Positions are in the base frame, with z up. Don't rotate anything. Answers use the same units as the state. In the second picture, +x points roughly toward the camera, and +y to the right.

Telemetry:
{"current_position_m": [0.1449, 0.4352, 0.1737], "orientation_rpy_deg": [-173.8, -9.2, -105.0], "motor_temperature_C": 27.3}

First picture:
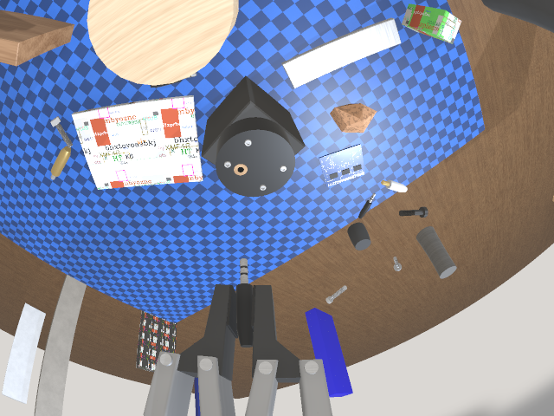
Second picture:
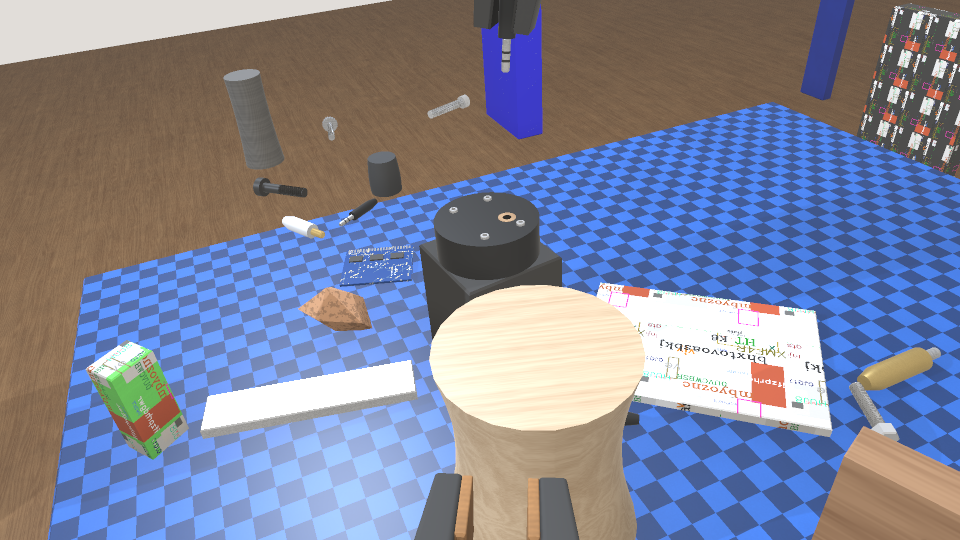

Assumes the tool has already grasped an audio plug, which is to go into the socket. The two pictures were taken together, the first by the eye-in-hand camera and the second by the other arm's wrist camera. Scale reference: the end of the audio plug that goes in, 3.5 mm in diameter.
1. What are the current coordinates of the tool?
[0.1449, 0.4352, 0.1737]
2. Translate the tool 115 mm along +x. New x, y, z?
[0.2599, 0.4352, 0.1737]
